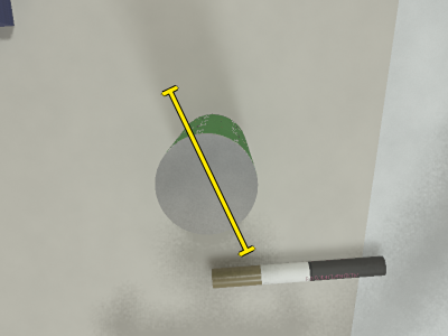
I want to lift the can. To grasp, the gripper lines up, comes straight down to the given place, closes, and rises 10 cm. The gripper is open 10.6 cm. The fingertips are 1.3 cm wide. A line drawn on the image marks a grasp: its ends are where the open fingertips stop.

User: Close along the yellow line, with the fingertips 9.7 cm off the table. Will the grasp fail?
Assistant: No
